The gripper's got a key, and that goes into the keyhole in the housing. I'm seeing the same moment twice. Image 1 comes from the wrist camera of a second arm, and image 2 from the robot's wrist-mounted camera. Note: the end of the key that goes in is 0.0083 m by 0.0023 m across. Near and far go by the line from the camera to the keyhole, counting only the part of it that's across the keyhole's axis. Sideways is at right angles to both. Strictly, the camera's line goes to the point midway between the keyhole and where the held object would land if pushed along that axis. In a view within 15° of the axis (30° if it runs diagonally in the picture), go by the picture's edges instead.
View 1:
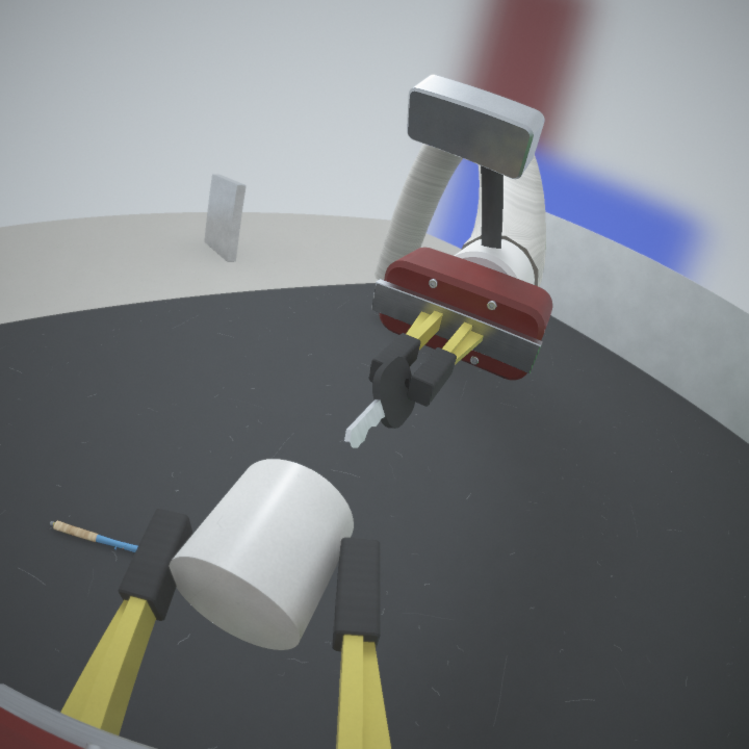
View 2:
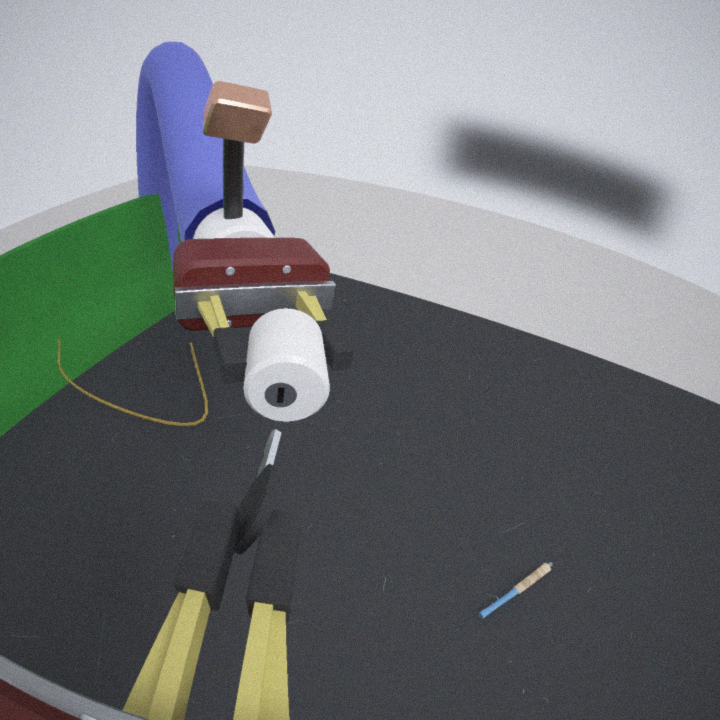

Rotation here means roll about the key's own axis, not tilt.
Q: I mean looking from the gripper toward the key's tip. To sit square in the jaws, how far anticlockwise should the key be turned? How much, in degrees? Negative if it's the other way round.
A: +27
